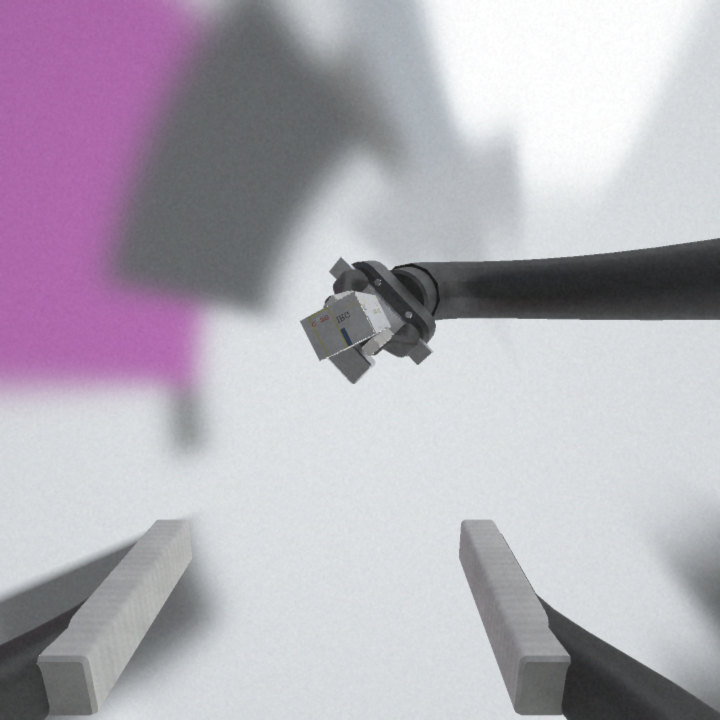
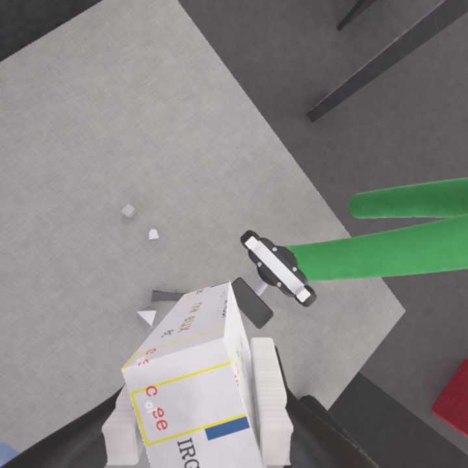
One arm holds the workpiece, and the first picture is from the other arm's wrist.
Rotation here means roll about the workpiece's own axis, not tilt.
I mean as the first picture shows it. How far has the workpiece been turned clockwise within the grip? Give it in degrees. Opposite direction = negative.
+17
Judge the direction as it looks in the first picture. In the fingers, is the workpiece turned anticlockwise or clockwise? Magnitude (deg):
clockwise, 17°
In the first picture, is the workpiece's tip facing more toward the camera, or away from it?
toward
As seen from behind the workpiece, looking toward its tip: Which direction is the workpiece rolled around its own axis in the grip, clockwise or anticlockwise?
anticlockwise
